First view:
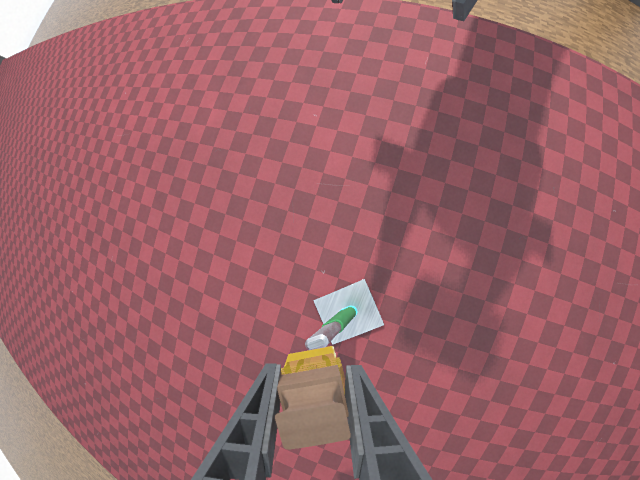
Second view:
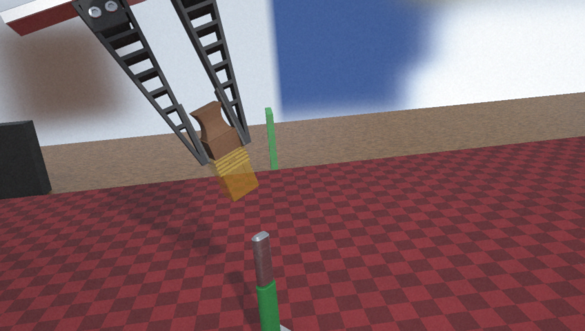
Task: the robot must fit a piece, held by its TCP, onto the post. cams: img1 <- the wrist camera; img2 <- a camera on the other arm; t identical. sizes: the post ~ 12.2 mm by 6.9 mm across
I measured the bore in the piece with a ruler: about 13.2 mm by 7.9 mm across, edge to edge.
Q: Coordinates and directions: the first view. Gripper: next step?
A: Tilt the piece's back end 16° left and 3° toward the bottom of the picture, pivoting on its leading end. Twist it 12° counterclockwise, as seen from its back end. Move the piece 7.9 mm left. Then slide it straight on.

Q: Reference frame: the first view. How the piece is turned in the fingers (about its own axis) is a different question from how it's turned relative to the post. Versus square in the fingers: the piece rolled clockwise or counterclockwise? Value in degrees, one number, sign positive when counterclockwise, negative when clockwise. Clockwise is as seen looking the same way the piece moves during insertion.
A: 12
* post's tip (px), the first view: [315, 344]
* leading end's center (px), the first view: [313, 365]
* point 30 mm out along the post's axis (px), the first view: [294, 363]
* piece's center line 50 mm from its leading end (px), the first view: [313, 421]
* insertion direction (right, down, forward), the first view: [0.25, 0.06, 0.97]
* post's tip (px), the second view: [260, 234]
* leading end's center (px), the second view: [241, 190]
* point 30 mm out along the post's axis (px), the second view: [254, 188]
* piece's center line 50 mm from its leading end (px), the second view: [207, 113]
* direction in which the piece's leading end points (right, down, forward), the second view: [0.30, 0.84, 0.45]
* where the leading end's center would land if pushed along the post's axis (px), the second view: [247, 237]
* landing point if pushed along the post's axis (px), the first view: [331, 344]

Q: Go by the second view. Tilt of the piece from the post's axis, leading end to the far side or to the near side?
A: far side

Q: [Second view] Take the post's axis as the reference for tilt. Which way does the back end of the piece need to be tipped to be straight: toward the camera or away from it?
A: The back end needs to be tipped away from the camera.
